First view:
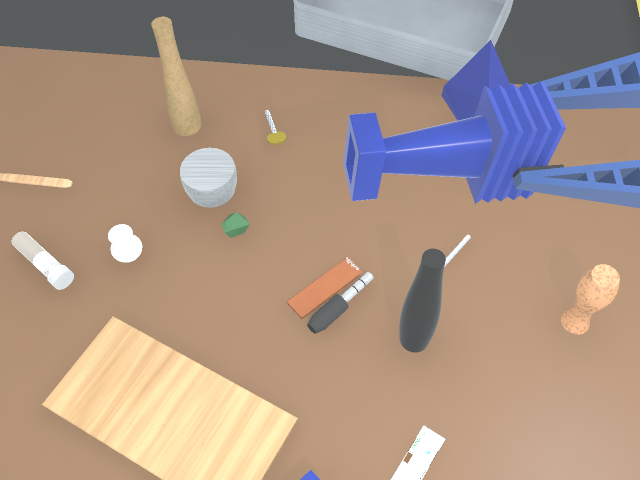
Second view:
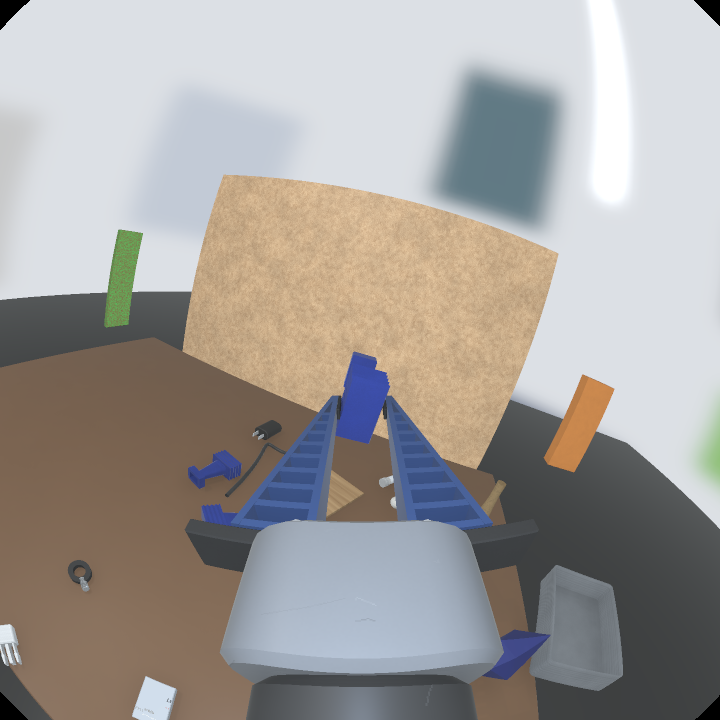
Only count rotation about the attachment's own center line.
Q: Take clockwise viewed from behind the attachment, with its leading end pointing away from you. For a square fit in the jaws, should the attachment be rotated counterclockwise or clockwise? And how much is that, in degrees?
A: 17 deg counterclockwise
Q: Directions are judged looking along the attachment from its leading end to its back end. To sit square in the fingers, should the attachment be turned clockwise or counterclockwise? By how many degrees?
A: 17 deg clockwise
